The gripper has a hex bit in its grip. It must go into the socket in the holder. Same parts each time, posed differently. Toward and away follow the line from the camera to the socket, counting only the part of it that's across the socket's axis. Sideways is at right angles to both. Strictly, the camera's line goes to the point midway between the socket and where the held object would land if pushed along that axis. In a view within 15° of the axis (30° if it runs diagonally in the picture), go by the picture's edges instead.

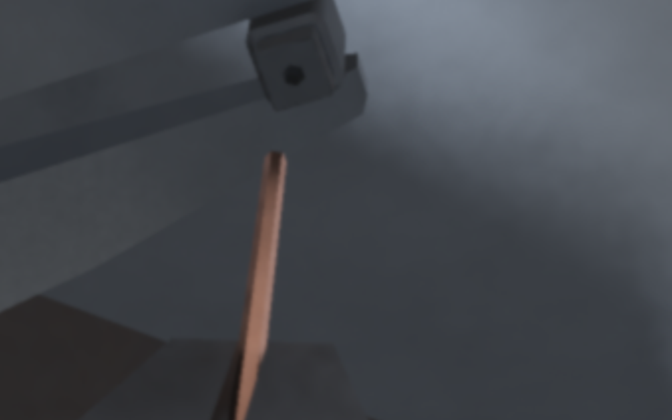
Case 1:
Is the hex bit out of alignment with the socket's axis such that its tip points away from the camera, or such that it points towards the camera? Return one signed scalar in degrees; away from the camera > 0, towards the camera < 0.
0.0
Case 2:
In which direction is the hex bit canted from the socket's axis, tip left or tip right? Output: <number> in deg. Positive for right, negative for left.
0.0
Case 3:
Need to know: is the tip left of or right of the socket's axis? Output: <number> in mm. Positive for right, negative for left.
-1.1
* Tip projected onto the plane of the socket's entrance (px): (278, 135)
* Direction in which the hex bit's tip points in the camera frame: [-0.02, -0.47, 0.88]

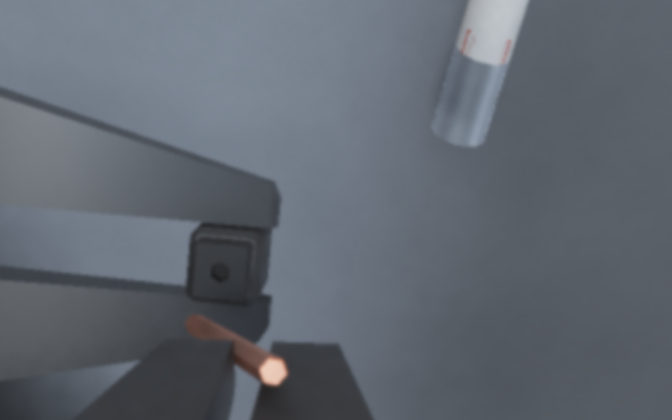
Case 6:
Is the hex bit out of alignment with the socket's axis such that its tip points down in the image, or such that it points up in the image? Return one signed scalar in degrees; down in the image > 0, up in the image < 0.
+6.8
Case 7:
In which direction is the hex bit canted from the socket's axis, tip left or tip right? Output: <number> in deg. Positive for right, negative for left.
-14.2
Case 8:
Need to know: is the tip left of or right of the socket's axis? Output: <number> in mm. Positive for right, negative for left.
-0.5
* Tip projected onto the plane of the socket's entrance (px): (217, 293)
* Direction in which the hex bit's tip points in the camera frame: [-0.25, 0.01, 0.97]

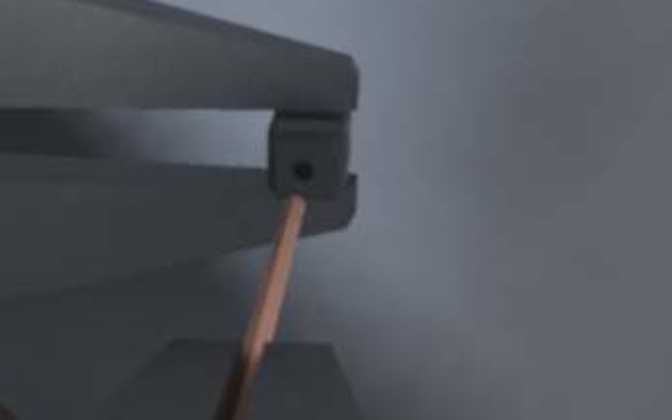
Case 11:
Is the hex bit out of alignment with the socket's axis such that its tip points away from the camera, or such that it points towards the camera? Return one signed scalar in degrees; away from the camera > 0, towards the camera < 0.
0.0
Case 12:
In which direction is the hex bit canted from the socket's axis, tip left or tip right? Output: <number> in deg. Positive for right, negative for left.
0.0
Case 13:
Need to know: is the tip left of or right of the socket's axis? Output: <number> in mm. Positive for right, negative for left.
0.0
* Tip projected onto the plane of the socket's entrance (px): (303, 171)
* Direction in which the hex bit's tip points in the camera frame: [0.02, -0.34, 0.94]

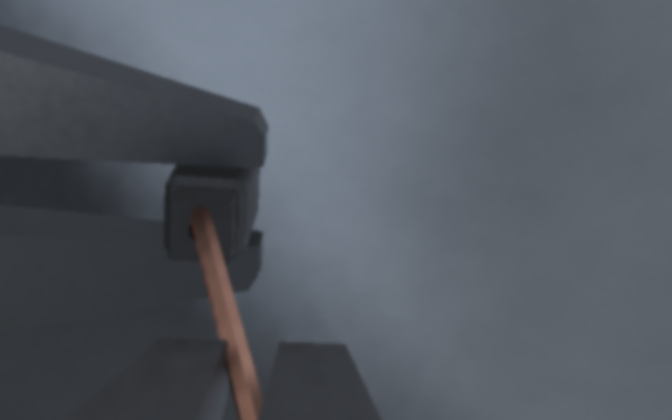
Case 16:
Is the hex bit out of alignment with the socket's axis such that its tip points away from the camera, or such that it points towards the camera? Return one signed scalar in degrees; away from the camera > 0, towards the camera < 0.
+7.0
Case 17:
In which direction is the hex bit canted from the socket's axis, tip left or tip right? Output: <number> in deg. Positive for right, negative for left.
-11.4
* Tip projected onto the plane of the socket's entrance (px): (200, 214)
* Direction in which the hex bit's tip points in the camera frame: [-0.21, -0.31, 0.93]

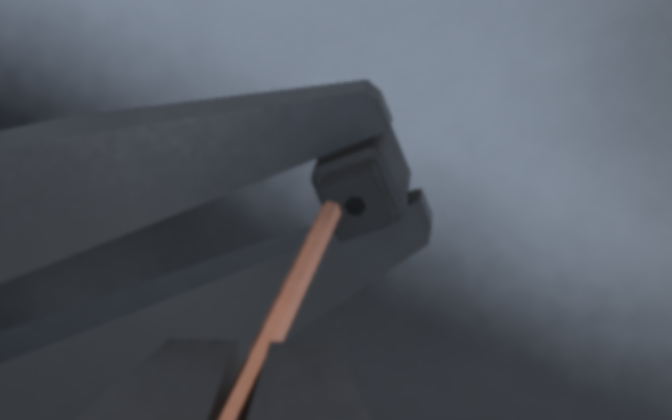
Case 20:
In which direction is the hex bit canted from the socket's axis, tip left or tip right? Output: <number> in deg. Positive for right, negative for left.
+3.2
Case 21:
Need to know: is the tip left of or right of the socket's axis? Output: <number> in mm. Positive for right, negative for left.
-3.3
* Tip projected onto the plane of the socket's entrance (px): (338, 184)
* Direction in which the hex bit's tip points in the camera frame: [0.11, -0.32, 0.94]

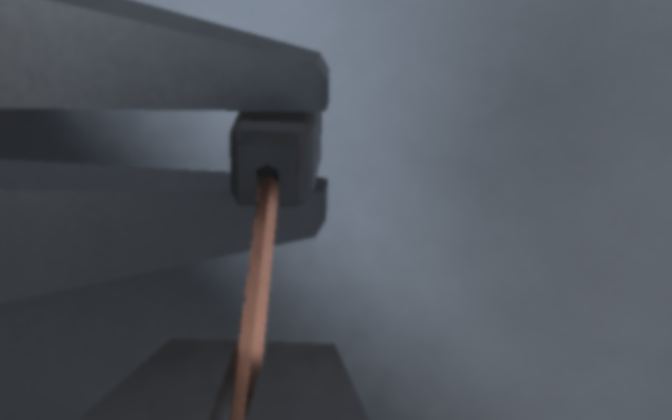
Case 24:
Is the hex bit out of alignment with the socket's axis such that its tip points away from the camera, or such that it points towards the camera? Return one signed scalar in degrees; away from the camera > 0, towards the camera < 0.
-2.0
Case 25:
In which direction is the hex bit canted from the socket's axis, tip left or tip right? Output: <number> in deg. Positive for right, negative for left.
-4.4
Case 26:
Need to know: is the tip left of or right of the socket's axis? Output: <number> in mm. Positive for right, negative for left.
+0.6
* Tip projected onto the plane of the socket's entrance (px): (269, 183)
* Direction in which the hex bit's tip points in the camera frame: [-0.04, -0.40, 0.92]

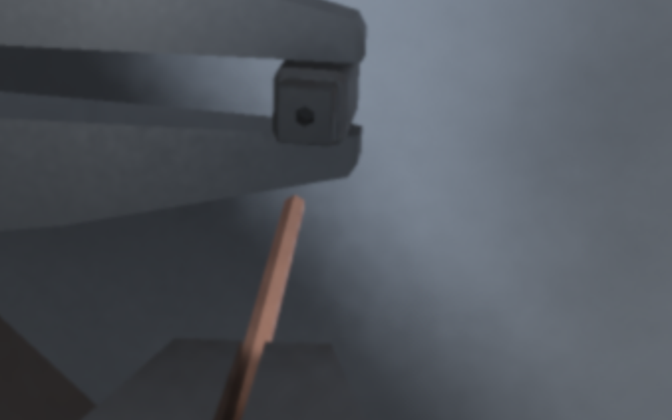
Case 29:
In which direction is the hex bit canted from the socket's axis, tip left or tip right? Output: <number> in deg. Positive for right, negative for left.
-3.6
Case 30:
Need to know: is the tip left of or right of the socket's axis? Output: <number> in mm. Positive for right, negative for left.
+4.6
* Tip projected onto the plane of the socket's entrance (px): (321, 147)
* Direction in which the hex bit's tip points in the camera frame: [0.02, -0.34, 0.94]

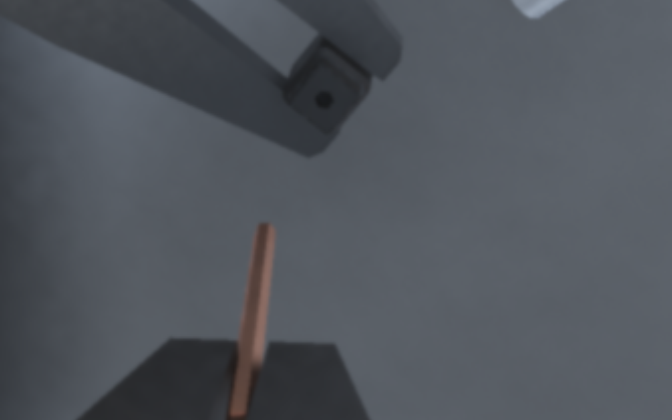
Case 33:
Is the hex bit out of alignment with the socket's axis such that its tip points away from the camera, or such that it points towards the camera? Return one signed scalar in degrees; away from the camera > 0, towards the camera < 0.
+5.7
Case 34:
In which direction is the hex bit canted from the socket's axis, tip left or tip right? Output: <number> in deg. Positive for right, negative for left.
-2.7
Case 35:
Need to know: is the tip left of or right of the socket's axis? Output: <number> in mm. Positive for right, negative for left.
-3.3
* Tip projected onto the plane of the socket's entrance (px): (295, 132)
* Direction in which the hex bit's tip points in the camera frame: [-0.05, -0.26, 0.96]
